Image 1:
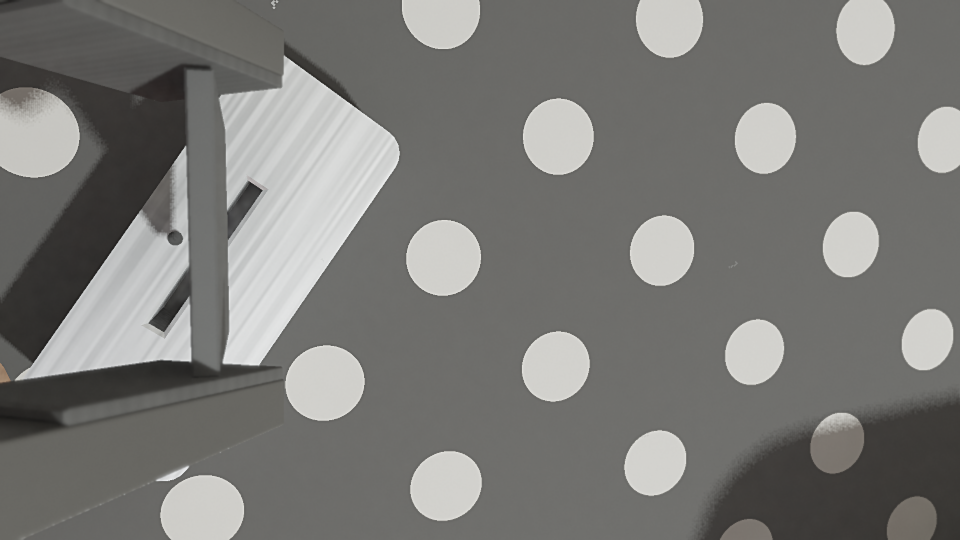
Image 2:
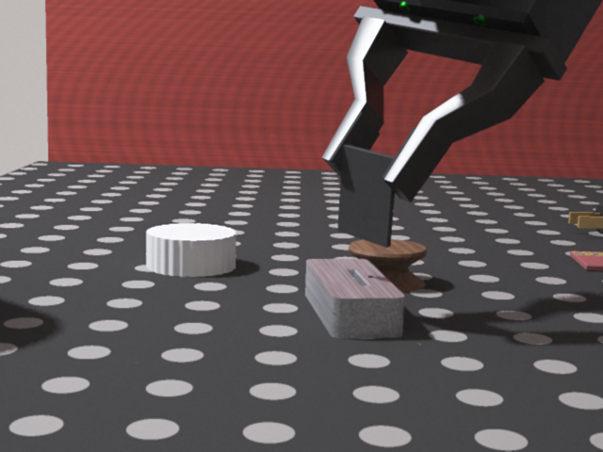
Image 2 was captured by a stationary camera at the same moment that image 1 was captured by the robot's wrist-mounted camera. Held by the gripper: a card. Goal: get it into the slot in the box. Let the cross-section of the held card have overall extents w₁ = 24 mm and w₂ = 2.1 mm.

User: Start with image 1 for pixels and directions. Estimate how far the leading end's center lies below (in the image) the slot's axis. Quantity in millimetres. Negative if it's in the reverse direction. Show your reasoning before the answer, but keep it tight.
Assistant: Leading end at [218, 230], slot at [205, 256]
Gap along the axis ≈ 15.6 mm
Pushed straight in, it lands at [229, 222]
Its miss has a component of 33.9 px up in the image
Scale that way ≈ 7.11 px/mm
Offset = 33.9 / 7.11 = 4.8 mm
Answer: -4.8

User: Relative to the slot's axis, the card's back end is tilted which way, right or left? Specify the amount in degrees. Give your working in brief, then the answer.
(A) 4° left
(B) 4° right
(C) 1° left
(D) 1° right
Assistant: Leading end at [218, 230]
30 mm back along its center line: [203, 225]
If it were straight, that would be at [179, 260]
The difference has a component of 26.0 px right
At about 13.33 px/mm, that's 26.0 / 13.33 = 2.0 mm
Its back end leans asin(2.0 / 30) = 4° that way, so its leading end points left
Answer: B

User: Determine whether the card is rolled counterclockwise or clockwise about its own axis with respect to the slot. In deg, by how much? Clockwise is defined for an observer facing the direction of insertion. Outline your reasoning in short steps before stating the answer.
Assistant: Across its leading end, its midline runs from [216, 129] to [220, 330]
Matched to the slot, that would run from [275, 149] to [158, 315]
So it's rolled about 34° counterclockwise
Answer: counterclockwise, 34°

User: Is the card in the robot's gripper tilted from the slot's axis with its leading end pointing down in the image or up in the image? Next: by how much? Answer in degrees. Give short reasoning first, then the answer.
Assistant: Leading end at [218, 230]
30 mm back along its center line: [203, 225]
If it were straight, that would be at [179, 260]
The difference has a component of 34.2 px up in the image
At about 12.49 px/mm, that's 34.2 / 12.49 = 2.7 mm
Its back end leans asin(2.7 / 30) = 5° that way, so its leading end points down in the image
Answer: down, 5°
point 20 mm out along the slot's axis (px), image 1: [184, 276]
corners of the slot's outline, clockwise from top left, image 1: [247, 180], [262, 190], [163, 333], [147, 323]
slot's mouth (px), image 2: [358, 277]
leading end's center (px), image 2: [363, 238]
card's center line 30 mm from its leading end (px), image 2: [369, 156]
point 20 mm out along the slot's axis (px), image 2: [360, 223]
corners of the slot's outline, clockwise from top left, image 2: [347, 269], [354, 269], [369, 285], [362, 285]
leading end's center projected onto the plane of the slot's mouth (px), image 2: [361, 281]
